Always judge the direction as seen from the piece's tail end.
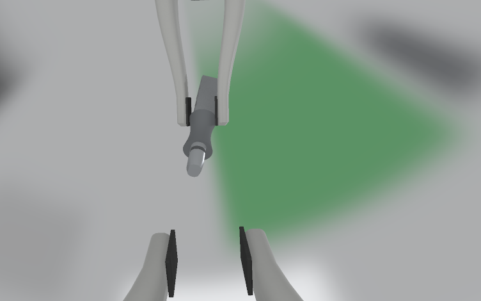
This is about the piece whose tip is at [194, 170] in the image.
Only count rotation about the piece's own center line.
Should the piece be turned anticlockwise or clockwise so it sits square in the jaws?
Clockwise
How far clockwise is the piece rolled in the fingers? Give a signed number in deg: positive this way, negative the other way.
-20
